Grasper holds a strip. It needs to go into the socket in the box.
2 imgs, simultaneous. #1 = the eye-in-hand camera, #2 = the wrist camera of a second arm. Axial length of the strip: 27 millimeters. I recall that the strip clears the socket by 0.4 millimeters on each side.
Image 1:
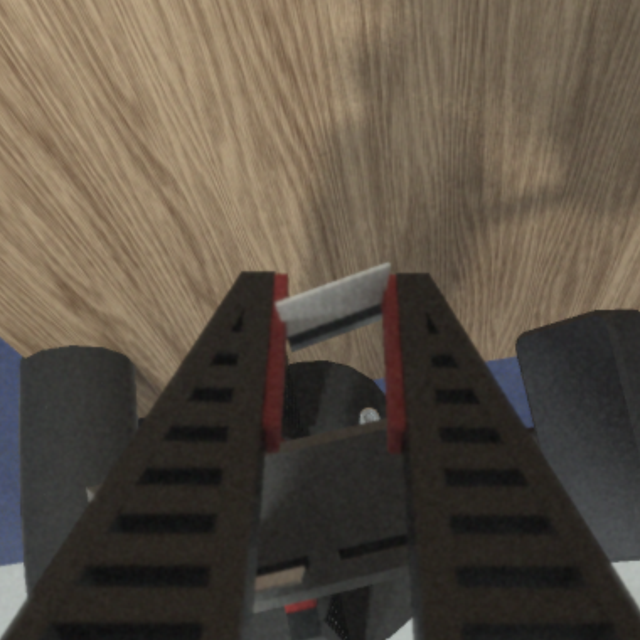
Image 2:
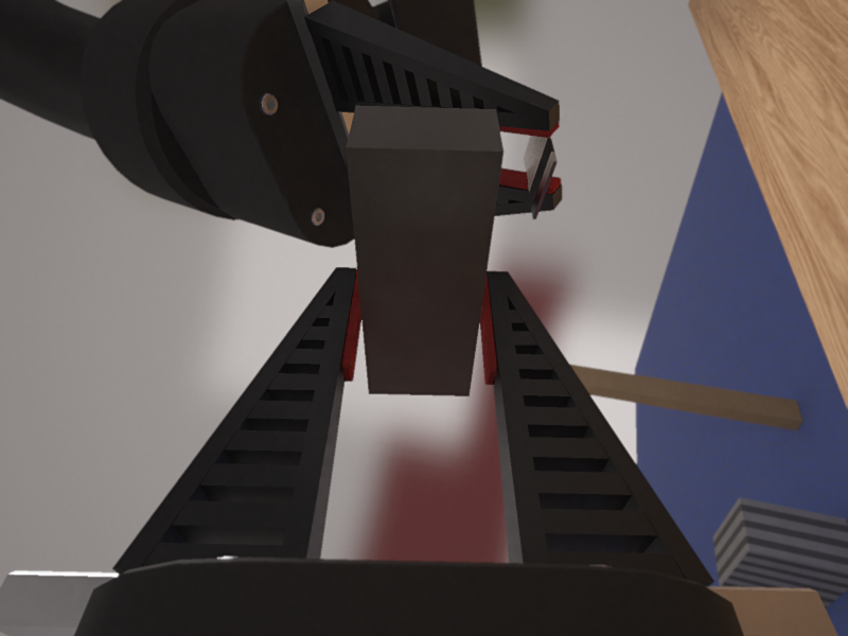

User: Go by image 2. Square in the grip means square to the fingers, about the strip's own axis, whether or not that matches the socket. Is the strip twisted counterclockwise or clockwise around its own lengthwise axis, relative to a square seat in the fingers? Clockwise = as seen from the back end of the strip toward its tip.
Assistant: Counterclockwise
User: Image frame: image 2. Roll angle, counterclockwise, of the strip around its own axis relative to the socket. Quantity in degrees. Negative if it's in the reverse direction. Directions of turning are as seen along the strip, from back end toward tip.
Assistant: 7
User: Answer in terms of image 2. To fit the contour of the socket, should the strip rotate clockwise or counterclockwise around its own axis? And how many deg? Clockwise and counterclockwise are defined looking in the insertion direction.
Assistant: Clockwise, 7°
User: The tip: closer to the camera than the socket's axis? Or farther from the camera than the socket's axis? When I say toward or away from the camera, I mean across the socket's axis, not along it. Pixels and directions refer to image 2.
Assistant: Farther
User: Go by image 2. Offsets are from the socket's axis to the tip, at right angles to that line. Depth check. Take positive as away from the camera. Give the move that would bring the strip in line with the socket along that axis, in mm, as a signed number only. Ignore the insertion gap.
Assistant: -5.6
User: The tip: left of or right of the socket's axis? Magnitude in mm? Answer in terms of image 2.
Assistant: Right, 31.0 mm
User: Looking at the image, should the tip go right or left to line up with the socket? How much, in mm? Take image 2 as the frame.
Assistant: Left, 31.0 mm
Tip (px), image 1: [335, 333]
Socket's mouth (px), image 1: [387, 543]
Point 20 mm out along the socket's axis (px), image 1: [397, 555]
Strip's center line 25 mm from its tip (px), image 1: [333, 288]
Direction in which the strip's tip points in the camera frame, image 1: [-0.01, 0.19, 0.98]
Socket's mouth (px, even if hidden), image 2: [390, 202]
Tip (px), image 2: [544, 191]
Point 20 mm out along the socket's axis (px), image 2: [396, 152]
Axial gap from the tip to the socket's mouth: 6.3 mm
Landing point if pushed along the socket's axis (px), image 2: [549, 209]
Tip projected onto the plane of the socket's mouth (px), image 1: [335, 341]
